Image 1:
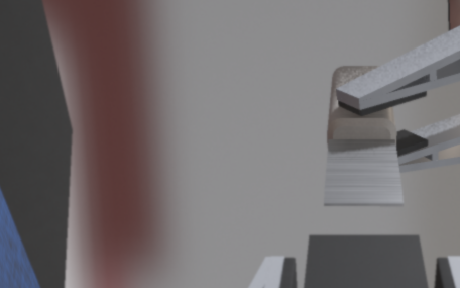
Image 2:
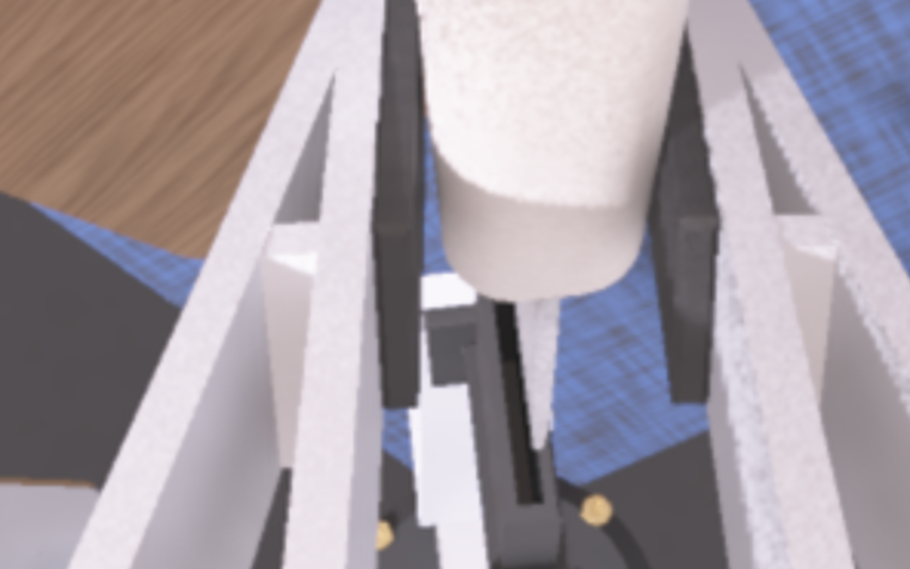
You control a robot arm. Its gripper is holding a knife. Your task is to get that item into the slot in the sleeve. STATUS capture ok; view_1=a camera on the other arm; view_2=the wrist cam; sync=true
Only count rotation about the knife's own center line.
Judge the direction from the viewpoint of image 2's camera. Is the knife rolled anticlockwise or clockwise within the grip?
anticlockwise

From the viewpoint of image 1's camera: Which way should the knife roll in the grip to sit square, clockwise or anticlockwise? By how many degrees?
anticlockwise, 6°
